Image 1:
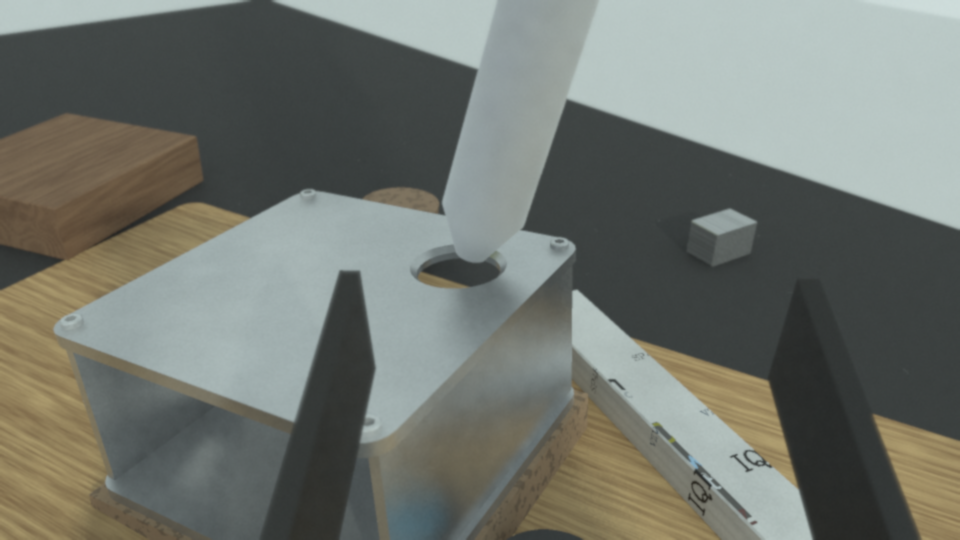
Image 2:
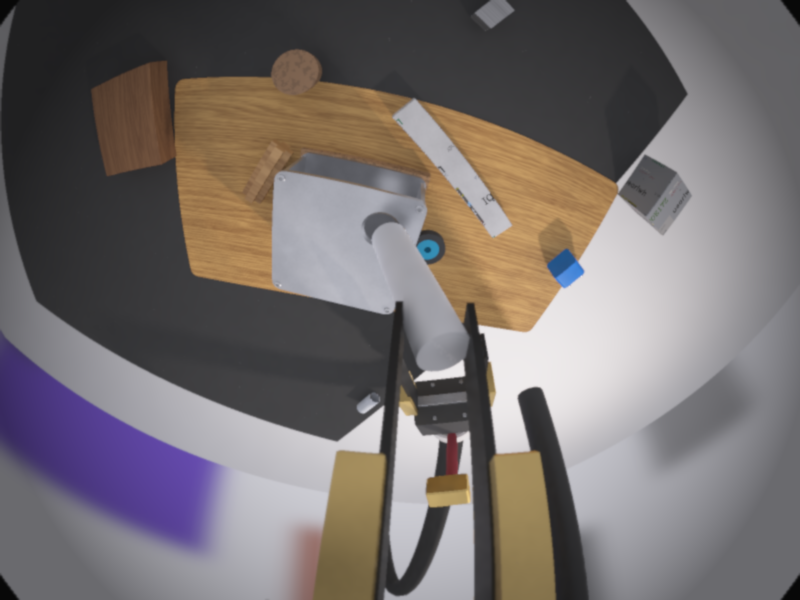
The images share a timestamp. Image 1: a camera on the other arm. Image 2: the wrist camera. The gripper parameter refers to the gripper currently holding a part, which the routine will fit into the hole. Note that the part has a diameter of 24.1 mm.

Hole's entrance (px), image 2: [380, 230]
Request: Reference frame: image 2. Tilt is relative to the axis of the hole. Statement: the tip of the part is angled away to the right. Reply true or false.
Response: false
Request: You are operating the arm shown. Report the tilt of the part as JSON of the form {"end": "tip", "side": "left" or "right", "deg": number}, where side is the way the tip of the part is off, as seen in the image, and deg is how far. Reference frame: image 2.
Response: {"end": "tip", "side": "left", "deg": 17}
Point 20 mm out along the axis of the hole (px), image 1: [454, 201]
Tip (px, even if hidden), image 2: [385, 229]
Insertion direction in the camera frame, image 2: [0.06, -0.65, 0.76]
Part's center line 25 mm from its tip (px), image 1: [493, 178]
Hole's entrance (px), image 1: [458, 265]
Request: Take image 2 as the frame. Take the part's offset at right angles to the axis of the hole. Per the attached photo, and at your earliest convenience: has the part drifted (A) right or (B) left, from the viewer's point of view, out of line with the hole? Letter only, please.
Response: A
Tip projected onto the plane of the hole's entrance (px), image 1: [471, 262]
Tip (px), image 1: [470, 253]
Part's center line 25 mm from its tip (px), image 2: [393, 246]
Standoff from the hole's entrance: 3.0 mm
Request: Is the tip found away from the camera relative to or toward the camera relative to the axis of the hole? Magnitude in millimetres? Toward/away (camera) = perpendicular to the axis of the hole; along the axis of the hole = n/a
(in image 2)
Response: Toward, 2.7 mm
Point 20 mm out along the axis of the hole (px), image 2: [377, 244]
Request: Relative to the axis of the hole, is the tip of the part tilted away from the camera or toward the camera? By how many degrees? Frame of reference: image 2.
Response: Away, 5 deg
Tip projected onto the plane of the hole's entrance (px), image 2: [385, 227]
